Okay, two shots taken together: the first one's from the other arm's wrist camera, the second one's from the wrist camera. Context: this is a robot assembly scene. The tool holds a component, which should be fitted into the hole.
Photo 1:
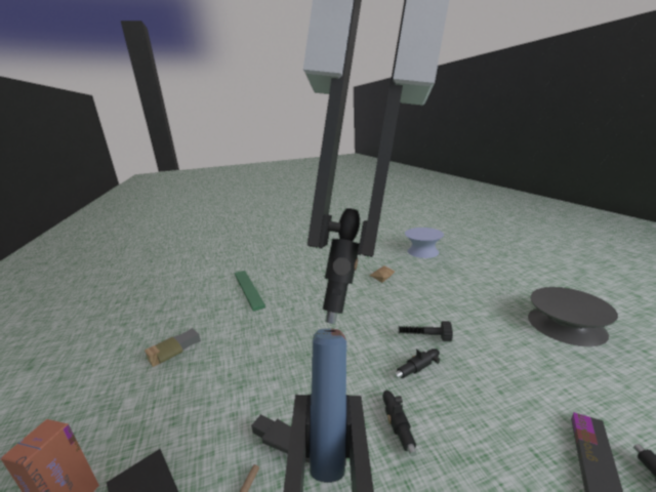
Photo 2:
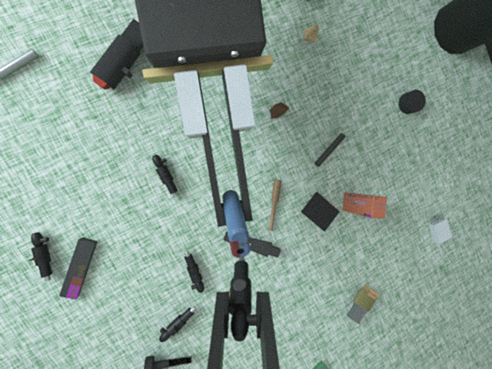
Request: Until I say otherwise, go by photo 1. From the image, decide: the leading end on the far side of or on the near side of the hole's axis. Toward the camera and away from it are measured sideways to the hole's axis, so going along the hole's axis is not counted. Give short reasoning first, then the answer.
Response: Photo 1: leading end at [330, 322], hole at [329, 330]
Photo 2: leading end at [241, 259], hole at [240, 251]
Let g be the gap along the axis, d the offset away from photo 1's camera, and s the offset to the right in photo 1
s ≈ 0.1 mm
In photo 1 it looks 3.5 mm out along the axis: 0.98 g + 0.17 d = 3.5
In photo 2 it looks 5.1 mm out along the axis: 0.72 g + 0.69 d - 0.05 s = 5.1
Solving: g = 2.8 mm, d = 4.5 mm
Final answer: Far side
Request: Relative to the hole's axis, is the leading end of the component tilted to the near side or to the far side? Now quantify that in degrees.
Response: Far side, 1°
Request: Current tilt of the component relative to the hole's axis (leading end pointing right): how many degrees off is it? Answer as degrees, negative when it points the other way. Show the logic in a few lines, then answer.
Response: Leading end at [330, 322]
30 mm back along its center line: [343, 253]
If it were straight, that would be at [331, 252]
The difference has a component of 12.1 px right
At about 2.31 px/mm, that's 12.1 / 2.31 = 5.2 mm
Its rear end leans asin(5.2 / 30) = 10° that way, so its leading end points left
Final answer: -10
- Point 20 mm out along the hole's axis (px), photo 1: [330, 282]
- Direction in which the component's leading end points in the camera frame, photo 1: [-0.19, 0.98, -0.06]
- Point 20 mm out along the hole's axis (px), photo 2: [245, 276]
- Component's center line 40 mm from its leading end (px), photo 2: [239, 318]
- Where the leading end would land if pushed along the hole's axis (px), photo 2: [240, 256]
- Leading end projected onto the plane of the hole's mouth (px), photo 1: [330, 329]
